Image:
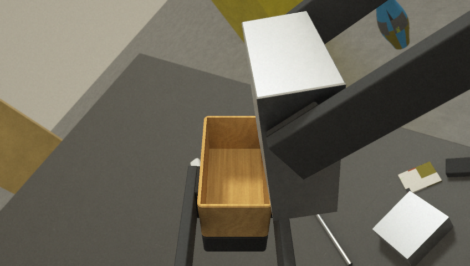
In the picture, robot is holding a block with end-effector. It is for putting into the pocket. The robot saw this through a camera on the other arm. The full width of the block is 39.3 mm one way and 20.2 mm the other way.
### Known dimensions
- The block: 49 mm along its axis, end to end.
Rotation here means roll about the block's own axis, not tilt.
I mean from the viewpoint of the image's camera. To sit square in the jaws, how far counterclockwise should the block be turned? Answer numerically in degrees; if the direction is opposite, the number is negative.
0.0
